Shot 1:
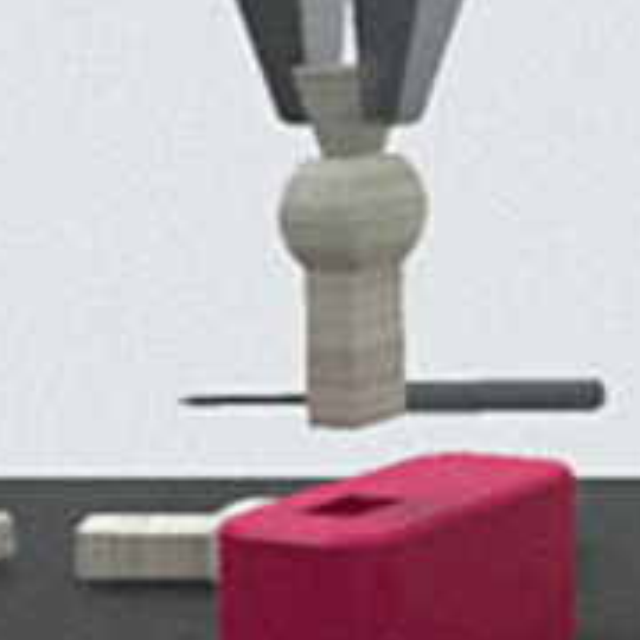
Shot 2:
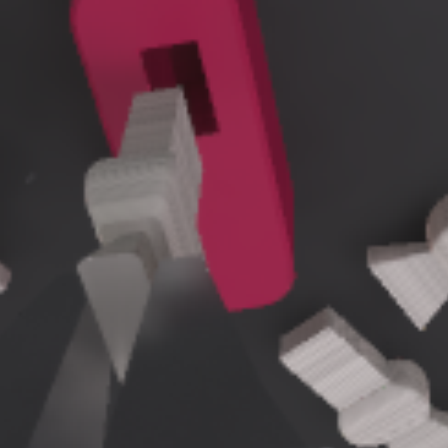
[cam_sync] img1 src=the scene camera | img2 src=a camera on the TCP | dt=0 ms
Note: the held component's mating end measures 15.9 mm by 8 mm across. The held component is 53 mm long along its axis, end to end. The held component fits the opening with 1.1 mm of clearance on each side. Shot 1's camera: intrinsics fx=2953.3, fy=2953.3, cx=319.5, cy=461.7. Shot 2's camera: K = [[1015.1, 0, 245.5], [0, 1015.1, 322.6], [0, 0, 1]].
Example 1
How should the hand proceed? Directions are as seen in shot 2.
It's lined up and straight, so push it straight in.
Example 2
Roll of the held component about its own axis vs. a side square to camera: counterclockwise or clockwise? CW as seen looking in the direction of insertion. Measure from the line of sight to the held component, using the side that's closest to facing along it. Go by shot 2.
Counterclockwise
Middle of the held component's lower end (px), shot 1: [356, 421]
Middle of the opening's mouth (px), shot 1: [351, 505]
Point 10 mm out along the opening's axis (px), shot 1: [351, 439]
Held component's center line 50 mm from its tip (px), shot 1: [352, 84]
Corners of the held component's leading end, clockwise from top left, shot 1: [309, 427], [359, 412], [402, 416], [354, 431]
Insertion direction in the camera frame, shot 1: [0.01, 0.99, 0.17]
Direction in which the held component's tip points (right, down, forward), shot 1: [0.02, 0.98, 0.17]
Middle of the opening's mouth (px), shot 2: [180, 93]
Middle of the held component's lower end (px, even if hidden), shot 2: [170, 130]
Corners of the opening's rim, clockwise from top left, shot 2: [139, 51], [196, 41], [219, 132], [165, 141]
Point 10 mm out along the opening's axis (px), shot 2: [175, 120]
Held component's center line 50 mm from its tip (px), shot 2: [134, 316]
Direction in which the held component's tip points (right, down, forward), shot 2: [0.04, -0.64, 0.77]
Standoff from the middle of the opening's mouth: 12.6 mm
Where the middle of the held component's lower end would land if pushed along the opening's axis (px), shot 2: [176, 95]
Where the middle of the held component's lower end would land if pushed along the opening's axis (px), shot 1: [357, 505]
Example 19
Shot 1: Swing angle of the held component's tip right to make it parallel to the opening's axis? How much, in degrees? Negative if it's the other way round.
0
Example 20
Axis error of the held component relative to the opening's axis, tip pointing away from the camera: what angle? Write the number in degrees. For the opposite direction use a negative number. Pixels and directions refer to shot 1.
0
